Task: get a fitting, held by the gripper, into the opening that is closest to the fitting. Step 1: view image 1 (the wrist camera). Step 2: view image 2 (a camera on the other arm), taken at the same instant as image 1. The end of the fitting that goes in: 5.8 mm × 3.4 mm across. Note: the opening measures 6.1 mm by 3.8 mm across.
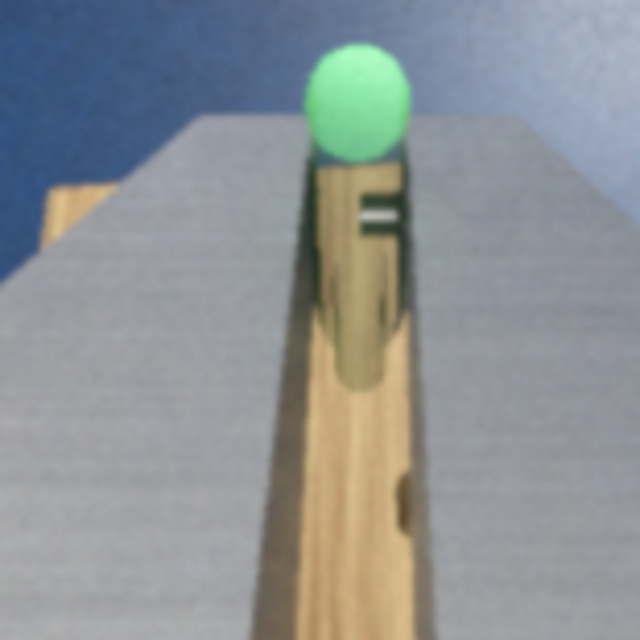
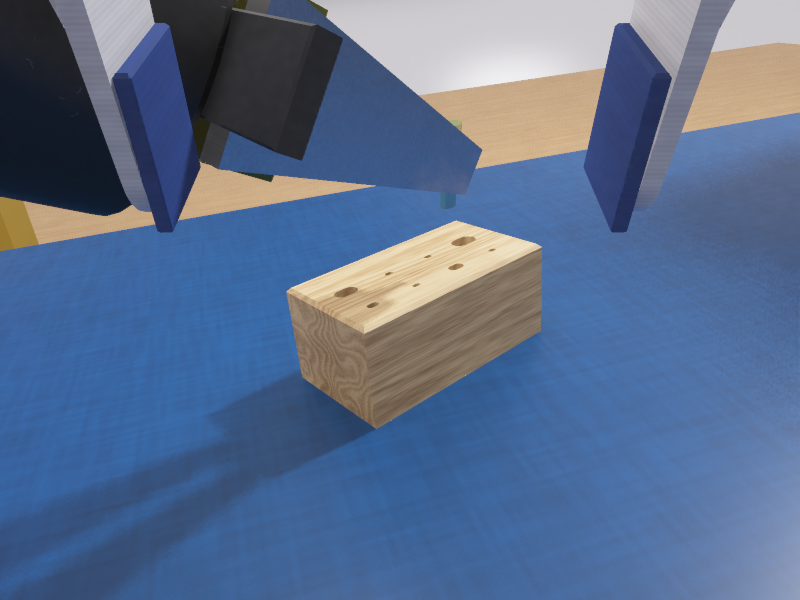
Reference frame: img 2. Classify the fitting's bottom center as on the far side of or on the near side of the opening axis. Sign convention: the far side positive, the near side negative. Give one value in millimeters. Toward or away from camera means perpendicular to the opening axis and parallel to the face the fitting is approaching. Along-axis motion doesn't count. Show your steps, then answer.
Img 2: bottom at (448, 206), opening at (455, 266)
Img 1: bottom at (360, 356), opening at (419, 502)
Let g be the gap along the axis, d the offset away from img 2's camera, and s the offset to the right in img 2
s ≈ -1.5 mm
In img 2 it looks 20.1 mm out along the axis: 0.91 g + 0.41 d = 20.1
In img 1 it looks -2.0 mm across the axis (right is positive): -0.61 d + 0.79 s = -2.0
Solving: g = 21.5 mm, d = 1.3 mm
Answer: 1.3
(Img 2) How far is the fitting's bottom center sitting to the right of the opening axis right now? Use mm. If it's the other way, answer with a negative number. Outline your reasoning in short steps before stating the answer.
Bottom at (448, 206), opening at (455, 266)
Gap along the axis ≈ 21.4 mm
Pushed straight in, it lands at (451, 265)
Its miss has a component of 4.3 px left
Scale that way ≈ 2.92 px/mm
Offset = 4.3 / 2.92 = 1.5 mm
Answer: -1.5
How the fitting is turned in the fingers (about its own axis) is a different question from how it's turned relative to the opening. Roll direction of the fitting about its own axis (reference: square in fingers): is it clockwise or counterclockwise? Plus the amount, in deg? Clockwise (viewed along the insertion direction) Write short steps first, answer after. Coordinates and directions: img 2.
Across its bottom, its midline runs from (441, 208) to (454, 203)
Square in the fingers, that would run from (441, 208) to (454, 203)
So it's rolled about 0°
Answer: 0°
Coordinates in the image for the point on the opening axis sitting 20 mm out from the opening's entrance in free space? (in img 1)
(392, 364)
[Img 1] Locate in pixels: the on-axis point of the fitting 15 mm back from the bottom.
(359, 229)
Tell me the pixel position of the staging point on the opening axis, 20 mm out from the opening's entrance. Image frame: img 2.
(452, 211)
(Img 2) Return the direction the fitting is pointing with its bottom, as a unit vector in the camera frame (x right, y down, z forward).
[0.02, 0.85, 0.52]
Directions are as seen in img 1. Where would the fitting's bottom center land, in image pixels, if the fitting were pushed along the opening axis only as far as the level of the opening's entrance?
(393, 505)
